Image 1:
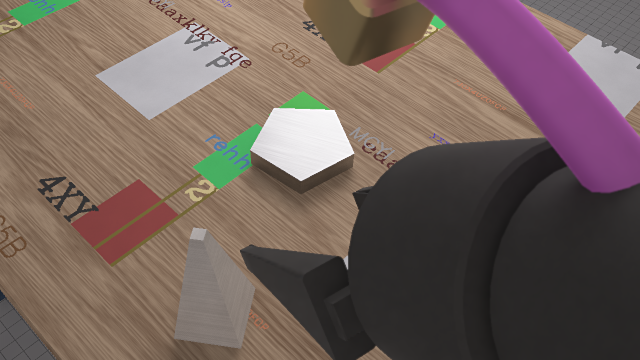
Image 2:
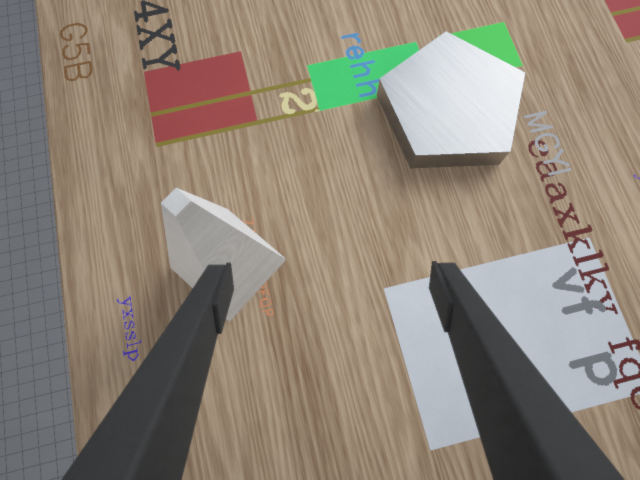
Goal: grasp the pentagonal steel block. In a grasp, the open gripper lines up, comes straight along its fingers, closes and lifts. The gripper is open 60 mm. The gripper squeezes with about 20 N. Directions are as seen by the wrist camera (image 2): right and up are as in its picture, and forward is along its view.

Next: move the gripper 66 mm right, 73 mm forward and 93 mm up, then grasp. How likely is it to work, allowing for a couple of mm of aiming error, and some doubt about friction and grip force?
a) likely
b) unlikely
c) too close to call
b
